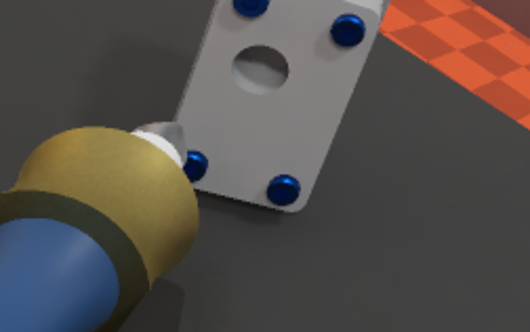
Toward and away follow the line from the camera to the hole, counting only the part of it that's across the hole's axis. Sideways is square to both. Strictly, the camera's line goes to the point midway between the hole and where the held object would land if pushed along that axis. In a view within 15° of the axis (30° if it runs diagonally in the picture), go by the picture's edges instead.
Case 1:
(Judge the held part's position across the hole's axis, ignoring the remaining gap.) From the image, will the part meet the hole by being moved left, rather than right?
No
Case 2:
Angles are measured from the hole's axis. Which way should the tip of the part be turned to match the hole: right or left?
Left
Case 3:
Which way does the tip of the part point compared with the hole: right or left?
Right
